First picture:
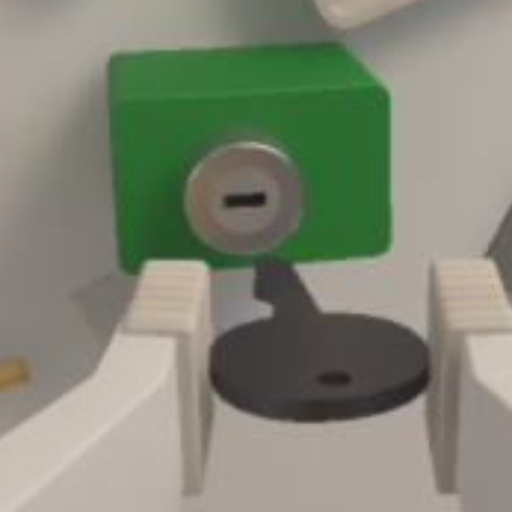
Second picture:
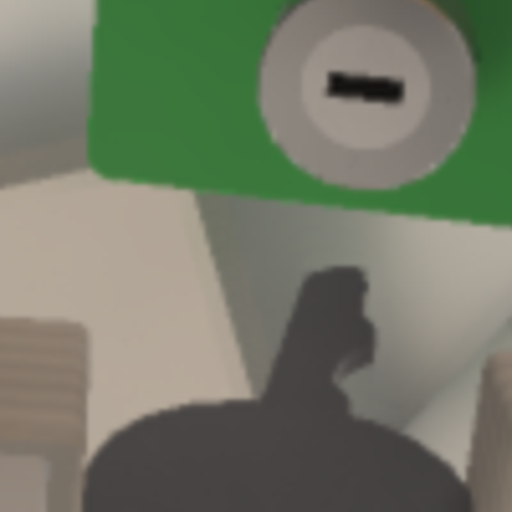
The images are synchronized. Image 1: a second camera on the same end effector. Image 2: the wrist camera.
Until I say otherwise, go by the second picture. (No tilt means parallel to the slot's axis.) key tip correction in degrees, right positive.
-2

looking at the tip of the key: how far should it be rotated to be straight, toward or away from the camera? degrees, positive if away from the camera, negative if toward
+3°

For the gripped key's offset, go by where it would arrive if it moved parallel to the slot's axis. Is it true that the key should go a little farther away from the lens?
No

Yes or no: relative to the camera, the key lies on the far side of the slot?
Yes

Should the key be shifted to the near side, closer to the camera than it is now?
Yes

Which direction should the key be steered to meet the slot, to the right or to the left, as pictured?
It should be steered to the left.

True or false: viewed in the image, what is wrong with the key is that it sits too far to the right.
True
